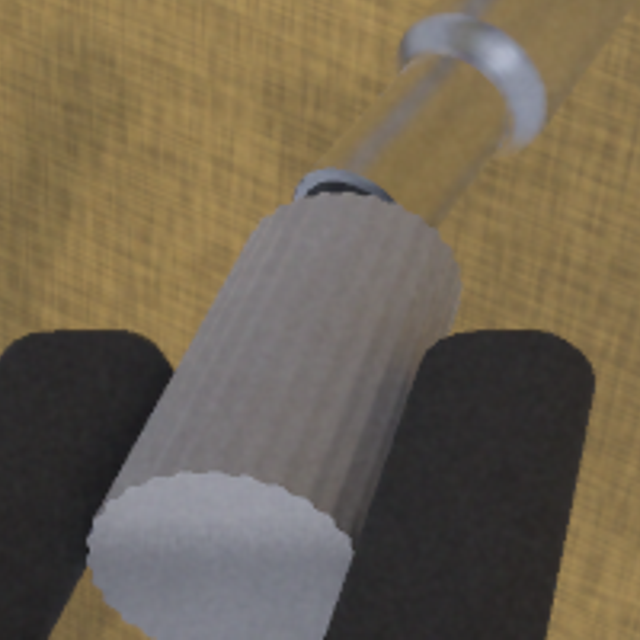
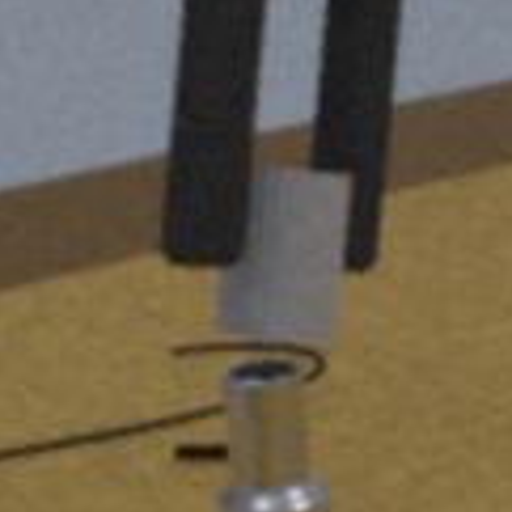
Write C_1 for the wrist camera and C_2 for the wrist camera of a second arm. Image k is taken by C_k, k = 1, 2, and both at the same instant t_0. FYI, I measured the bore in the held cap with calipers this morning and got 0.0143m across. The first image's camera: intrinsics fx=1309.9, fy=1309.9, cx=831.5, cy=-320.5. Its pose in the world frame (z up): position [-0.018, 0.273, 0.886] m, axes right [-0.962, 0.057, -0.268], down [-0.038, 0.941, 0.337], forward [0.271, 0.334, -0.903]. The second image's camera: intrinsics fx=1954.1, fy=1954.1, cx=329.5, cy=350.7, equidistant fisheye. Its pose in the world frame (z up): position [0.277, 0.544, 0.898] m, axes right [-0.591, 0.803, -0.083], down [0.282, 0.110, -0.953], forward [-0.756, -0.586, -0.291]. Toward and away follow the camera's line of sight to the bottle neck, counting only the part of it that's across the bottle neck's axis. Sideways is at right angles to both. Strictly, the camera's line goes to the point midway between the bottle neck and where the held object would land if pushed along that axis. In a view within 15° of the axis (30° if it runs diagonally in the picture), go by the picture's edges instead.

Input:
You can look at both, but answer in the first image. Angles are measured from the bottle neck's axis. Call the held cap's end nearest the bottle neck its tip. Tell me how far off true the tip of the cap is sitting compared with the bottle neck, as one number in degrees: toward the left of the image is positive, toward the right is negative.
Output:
13°
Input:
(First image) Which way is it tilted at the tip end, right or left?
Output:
left
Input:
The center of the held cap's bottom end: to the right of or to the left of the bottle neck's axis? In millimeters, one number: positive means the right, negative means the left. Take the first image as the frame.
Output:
+2.9
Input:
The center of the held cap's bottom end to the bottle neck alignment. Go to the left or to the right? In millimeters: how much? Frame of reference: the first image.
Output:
Left, 2.9 mm
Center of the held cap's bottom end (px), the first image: (353, 277)
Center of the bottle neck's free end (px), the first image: (351, 228)
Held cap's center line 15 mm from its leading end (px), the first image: (286, 431)
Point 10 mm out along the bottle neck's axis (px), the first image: (280, 312)
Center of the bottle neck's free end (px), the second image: (261, 370)
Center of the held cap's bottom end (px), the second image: (274, 334)
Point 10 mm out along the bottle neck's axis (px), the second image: (255, 308)
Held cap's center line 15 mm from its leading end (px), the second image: (283, 238)
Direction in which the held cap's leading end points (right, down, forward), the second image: [-0.10, 0.99, 0.09]
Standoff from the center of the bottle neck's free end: 4.9 mm
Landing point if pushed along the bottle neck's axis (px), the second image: (277, 364)
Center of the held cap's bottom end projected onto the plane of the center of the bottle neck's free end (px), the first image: (385, 237)
